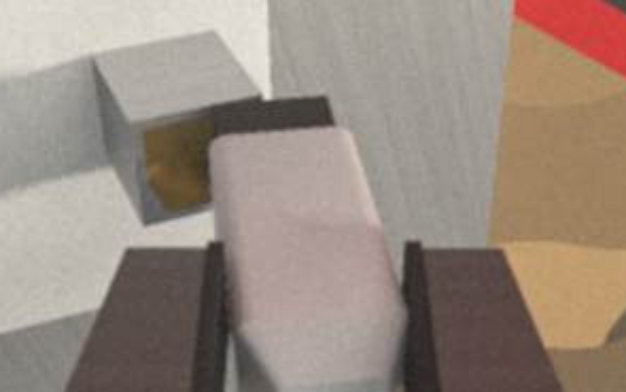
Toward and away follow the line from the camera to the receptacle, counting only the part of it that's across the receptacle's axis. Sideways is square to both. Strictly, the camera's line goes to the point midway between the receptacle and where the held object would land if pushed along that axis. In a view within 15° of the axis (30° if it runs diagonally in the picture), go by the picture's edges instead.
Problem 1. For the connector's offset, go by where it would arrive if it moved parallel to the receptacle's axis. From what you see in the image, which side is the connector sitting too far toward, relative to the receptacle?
The right

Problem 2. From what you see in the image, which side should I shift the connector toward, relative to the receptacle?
The left

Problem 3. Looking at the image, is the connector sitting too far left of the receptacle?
No

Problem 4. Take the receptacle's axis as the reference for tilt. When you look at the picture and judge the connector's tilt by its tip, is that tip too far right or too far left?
The tip is too far right.

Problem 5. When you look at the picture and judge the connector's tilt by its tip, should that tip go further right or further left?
The tip should go further left.

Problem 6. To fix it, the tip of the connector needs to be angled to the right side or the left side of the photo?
It needs to be angled to the left side.
